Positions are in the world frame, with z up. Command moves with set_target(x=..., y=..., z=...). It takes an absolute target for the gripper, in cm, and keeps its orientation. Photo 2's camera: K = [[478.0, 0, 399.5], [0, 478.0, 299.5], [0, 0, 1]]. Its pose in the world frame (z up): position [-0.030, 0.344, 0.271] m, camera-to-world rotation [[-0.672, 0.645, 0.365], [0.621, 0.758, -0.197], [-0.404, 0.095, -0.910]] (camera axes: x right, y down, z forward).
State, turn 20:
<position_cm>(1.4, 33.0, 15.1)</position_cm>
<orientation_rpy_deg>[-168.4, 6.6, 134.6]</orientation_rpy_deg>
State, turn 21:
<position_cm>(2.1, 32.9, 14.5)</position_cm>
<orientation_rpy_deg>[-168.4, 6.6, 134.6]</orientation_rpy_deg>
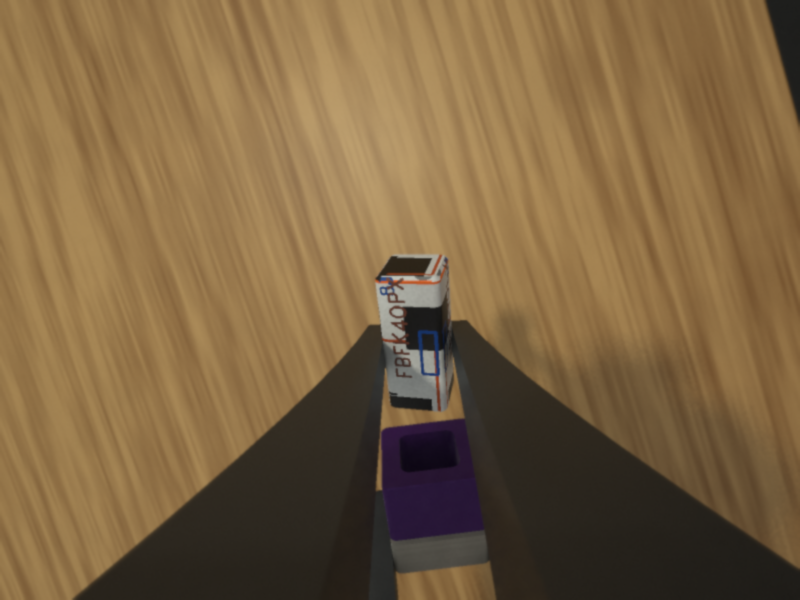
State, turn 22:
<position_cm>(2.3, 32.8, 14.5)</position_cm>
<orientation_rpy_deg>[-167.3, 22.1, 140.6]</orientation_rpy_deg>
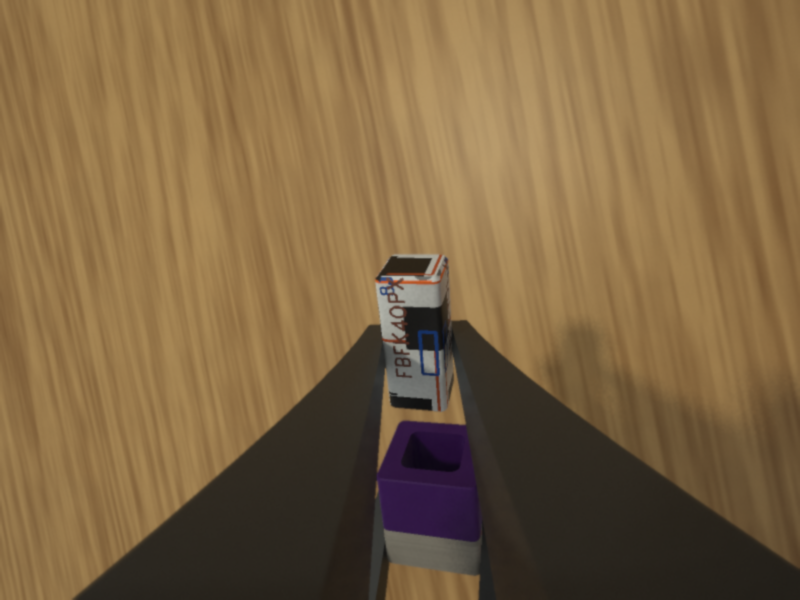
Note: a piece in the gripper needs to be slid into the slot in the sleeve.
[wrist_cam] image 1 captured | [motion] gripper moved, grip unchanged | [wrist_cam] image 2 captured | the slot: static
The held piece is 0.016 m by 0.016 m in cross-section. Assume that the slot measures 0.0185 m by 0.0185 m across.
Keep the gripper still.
set_target(x=2.3, y=32.8, z=14.5)
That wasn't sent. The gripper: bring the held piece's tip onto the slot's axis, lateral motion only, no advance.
set_target(x=2.3, y=32.5, z=13.7)
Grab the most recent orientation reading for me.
[-167.3, 22.1, 140.6]
